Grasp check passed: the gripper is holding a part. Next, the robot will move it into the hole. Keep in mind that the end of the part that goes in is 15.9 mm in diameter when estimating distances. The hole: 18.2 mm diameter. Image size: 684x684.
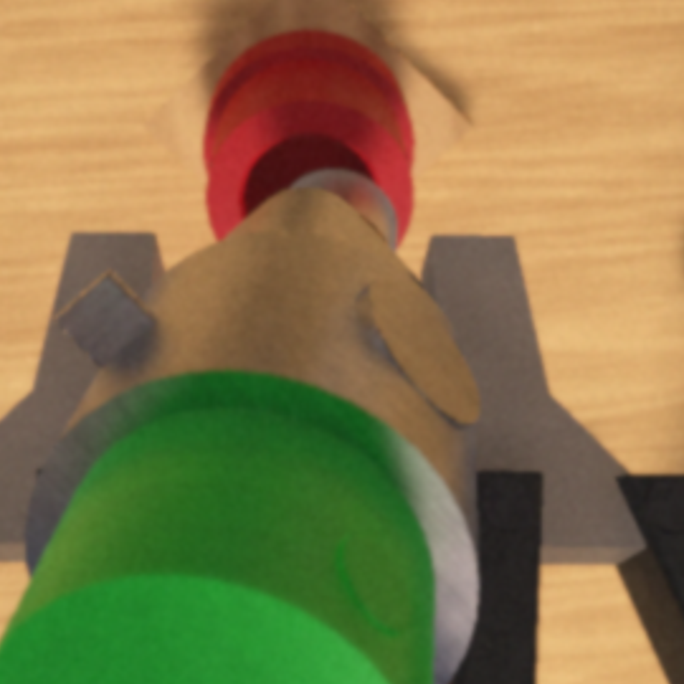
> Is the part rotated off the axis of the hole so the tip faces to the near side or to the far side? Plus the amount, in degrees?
1° to the far side
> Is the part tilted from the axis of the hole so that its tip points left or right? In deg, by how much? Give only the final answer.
8° right
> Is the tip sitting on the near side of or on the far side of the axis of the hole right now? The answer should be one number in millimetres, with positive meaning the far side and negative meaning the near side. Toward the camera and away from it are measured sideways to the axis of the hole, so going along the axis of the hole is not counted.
0.3
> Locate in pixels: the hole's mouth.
(310, 199)
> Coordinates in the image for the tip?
(336, 225)
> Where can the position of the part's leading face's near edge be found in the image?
(334, 170)
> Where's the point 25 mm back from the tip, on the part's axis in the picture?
(312, 319)
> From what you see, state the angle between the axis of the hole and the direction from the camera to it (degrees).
23
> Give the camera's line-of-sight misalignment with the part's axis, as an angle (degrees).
24
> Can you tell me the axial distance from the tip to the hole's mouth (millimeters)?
8.1
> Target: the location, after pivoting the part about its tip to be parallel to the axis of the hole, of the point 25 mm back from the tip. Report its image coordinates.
(344, 322)
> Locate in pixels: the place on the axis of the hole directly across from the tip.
(310, 224)
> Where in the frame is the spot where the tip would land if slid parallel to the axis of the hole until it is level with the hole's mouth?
(334, 200)
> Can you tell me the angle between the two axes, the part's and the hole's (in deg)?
8
